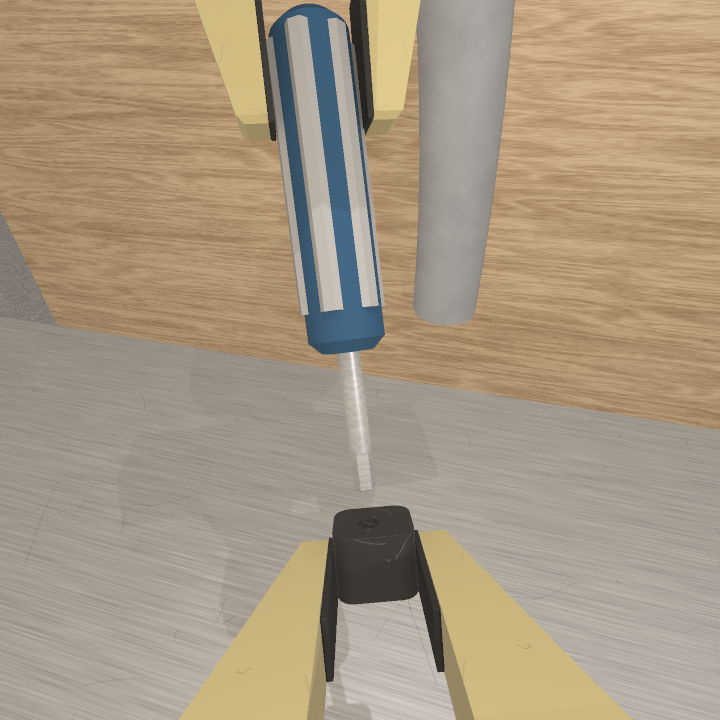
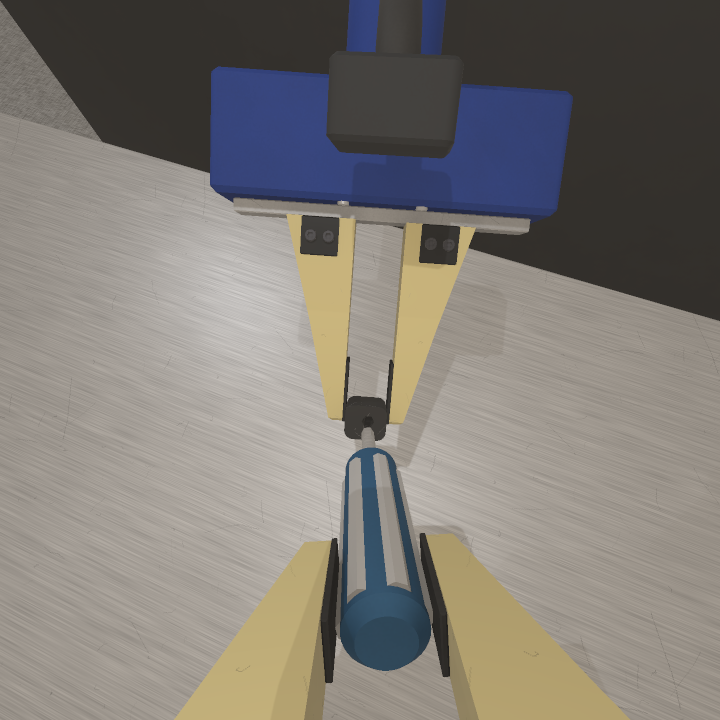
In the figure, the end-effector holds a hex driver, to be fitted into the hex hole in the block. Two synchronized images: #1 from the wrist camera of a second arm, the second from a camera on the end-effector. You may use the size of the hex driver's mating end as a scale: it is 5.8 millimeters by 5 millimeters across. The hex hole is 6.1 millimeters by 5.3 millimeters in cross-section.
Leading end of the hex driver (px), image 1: (365, 488)
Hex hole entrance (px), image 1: (368, 523)
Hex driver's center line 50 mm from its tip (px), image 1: (340, 292)
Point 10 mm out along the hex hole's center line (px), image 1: (364, 484)
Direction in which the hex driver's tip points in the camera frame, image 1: [0.12, 0.99, 0.07]
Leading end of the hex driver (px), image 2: (367, 432)
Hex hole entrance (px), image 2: (367, 421)
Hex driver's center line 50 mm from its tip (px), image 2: (372, 486)
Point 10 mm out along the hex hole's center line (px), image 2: (367, 429)
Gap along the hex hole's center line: 8.2 mm
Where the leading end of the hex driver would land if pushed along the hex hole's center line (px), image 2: (367, 426)
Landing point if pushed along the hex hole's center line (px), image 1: (367, 519)
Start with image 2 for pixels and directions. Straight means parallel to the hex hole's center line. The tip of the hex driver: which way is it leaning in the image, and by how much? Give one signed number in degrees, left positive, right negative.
2°
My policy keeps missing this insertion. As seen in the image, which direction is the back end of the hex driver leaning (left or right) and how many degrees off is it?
Right, 2 degrees
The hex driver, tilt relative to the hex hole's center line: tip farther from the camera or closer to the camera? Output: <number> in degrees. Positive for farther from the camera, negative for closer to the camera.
-1
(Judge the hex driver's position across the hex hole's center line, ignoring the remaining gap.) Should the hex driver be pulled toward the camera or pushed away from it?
pulled
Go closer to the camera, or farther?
Closer.
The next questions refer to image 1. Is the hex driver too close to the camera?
No.
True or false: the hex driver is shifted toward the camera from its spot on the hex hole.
False
